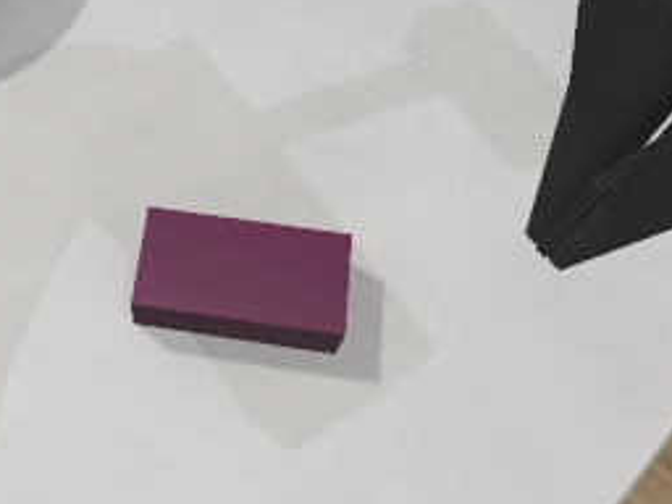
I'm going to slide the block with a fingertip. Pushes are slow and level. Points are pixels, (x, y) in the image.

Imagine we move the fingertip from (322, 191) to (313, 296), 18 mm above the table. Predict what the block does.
It slides, and turns clockwise by about 35° (seen from above).
